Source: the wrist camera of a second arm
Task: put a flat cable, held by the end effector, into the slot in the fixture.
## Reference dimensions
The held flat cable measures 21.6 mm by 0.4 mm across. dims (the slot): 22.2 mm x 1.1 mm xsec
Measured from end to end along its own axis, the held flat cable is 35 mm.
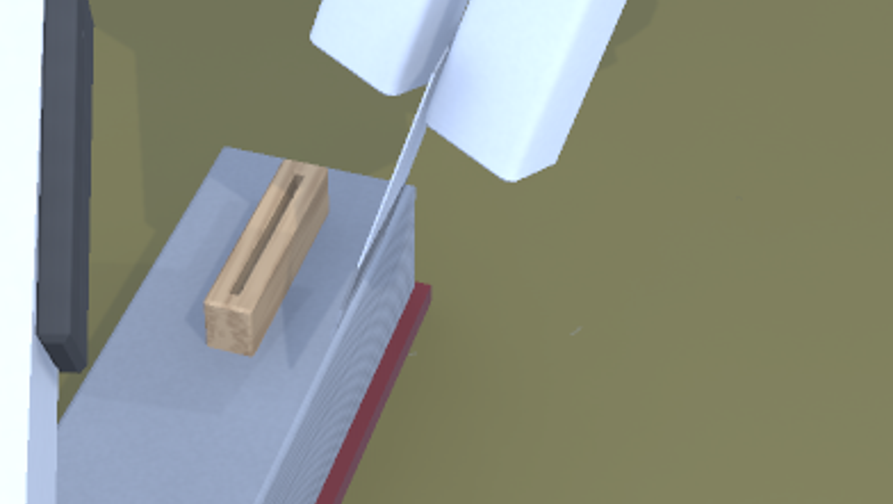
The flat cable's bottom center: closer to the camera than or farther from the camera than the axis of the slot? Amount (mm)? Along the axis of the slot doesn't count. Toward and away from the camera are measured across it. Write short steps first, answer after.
Bottom at (356, 288), slot at (267, 230)
Gap along the axis ≈ 2.6 mm
Pushed straight in, it lands at (356, 305)
Its miss has a component of 77.1 px closer to the camera
Scale that way ≈ 5.87 px/mm
Offset = 77.1 / 5.87 = 13.1 mm
Final answer: 13.1 mm closer
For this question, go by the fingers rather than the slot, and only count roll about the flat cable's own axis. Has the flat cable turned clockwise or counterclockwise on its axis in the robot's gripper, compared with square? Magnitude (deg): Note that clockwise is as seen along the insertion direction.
24 deg counterclockwise
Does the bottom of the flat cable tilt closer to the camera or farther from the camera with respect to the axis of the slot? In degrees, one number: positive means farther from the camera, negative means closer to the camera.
-6
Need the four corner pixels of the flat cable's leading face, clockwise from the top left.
(377, 243), (381, 245), (333, 337), (329, 335)
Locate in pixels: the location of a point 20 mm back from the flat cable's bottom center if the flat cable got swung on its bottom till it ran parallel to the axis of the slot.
(354, 151)
